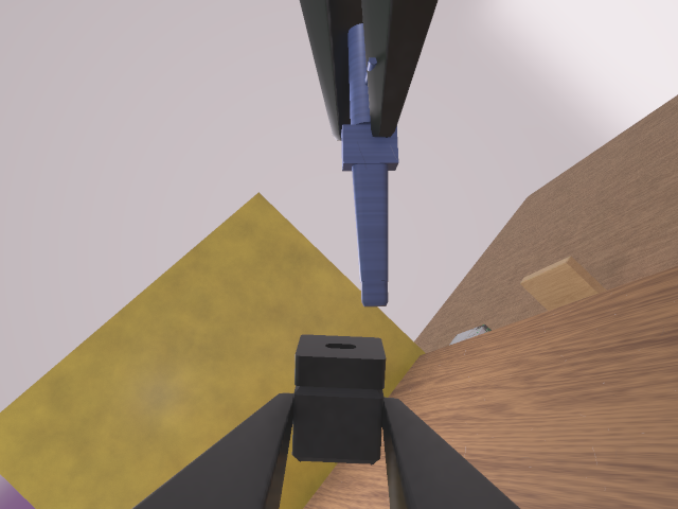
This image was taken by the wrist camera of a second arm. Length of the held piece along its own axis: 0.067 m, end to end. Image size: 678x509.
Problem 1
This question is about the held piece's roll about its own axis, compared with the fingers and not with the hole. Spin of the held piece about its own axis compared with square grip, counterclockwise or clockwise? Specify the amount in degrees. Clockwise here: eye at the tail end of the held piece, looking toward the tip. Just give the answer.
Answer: clockwise, 31°
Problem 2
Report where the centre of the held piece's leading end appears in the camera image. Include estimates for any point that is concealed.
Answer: (375, 306)
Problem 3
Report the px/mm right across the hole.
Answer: 4.6
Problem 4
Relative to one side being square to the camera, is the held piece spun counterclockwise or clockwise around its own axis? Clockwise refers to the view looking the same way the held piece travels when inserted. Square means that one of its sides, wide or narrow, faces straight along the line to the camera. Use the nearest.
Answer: counterclockwise
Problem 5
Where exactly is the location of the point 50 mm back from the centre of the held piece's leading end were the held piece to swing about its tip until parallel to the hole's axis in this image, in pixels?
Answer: (387, 72)
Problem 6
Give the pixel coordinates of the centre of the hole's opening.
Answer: (340, 346)
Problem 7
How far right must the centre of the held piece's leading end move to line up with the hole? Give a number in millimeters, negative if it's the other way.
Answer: -7
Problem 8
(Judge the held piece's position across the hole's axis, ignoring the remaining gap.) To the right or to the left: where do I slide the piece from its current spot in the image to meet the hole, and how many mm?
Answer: To the left, 7 mm
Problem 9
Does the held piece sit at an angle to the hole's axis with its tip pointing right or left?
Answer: right
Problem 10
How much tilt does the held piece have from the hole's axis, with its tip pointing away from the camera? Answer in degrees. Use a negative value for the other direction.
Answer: -19
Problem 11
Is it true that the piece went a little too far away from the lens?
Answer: Yes
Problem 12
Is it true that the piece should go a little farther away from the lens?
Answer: No
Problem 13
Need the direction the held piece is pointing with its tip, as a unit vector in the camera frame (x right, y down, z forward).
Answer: [0.02, 0.98, -0.20]
